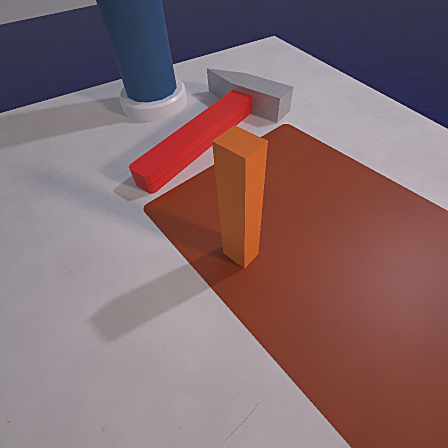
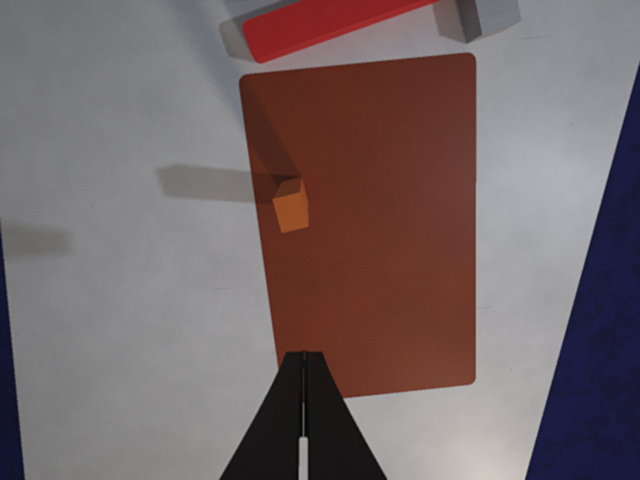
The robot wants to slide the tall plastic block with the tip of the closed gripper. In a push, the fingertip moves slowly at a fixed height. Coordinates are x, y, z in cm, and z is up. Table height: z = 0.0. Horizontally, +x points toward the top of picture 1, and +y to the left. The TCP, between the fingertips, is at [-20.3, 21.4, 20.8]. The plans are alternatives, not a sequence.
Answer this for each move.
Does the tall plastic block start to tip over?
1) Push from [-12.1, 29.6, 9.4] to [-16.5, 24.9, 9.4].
Yes.
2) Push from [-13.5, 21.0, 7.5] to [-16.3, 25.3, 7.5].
Yes.
